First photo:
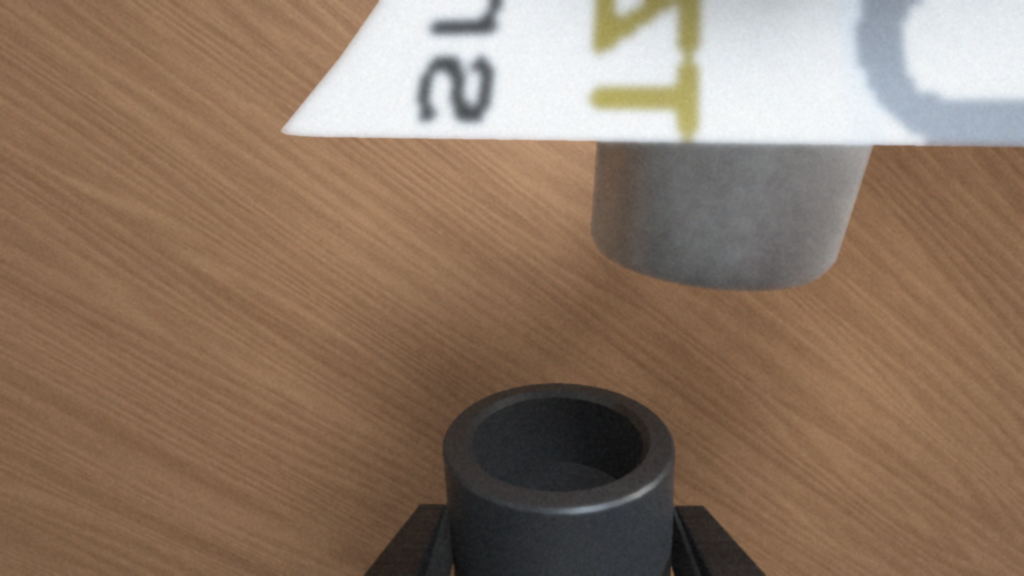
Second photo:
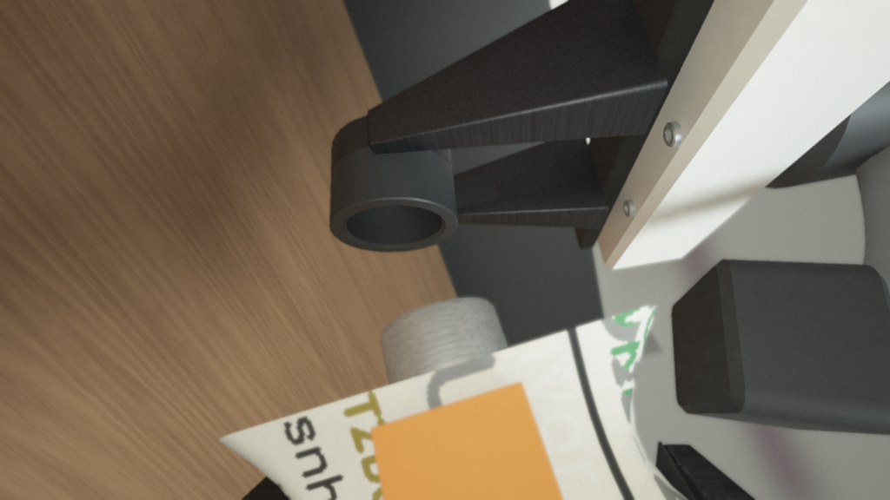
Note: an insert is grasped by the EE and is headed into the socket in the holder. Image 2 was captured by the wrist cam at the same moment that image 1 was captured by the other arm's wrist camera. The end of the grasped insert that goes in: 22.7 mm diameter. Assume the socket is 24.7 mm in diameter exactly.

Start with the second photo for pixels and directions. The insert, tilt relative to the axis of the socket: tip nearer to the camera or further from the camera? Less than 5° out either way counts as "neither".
Further
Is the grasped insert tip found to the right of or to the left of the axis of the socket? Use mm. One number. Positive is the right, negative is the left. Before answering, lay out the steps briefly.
Tip at (437, 321), socket at (395, 229)
Gap along the axis ≈ 28.2 mm
Pushed straight in, it lands at (427, 193)
Its miss has a component of 33.6 px to the right
Scale that way ≈ 4.17 px/mm
Offset = 33.6 / 4.17 = 8.1 mm
=> 8.1
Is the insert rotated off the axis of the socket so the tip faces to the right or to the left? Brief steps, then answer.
Tip at (437, 321)
20 mm back along its center line: (467, 431)
If it were straight, that would be at (445, 435)
The difference has a component of 20.9 px to the right
At about 5.78 px/mm, that's 20.9 / 5.78 = 3.6 mm
Its back end leans asin(3.6 / 20) = 10° that way, so its tip points to the left
=> Left
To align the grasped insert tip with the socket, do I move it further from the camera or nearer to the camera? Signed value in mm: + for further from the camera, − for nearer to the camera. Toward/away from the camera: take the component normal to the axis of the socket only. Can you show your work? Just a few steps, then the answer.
The second photo: tip at (437, 321), socket at (395, 229)
The first photo: tip at (701, 246), socket at (555, 430)
Let g be the gap along the axis, d the offset away from the second photo's camera, and s the offset to the right in the second photo
s ≈ 8.1 mm
In the second photo it looks 17.9 mm out along the axis: 0.91 g + 0.42 d - 0.02 s = 17.9
In the first photo it looks 15.6 mm across the axis (right is positive): -0.97 d - 0.24 s = 15.6
Solving: g = 28.2 mm, d = -18.1 mm
=> 18.1
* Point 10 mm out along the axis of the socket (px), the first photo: (553, 367)
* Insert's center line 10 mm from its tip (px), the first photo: (719, 145)
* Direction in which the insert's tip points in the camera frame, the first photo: [0.00, 0.91, 0.42]
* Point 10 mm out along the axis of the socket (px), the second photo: (396, 265)
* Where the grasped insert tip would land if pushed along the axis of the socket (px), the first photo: (690, 485)
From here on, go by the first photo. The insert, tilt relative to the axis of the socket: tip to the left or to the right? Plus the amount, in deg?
5° left
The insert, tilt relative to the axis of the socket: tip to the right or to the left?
Left
